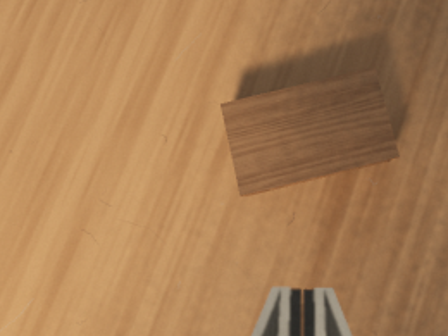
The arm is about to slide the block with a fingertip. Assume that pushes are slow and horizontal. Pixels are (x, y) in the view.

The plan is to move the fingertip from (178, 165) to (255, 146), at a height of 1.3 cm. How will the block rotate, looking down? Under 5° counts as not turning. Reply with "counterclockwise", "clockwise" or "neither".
neither
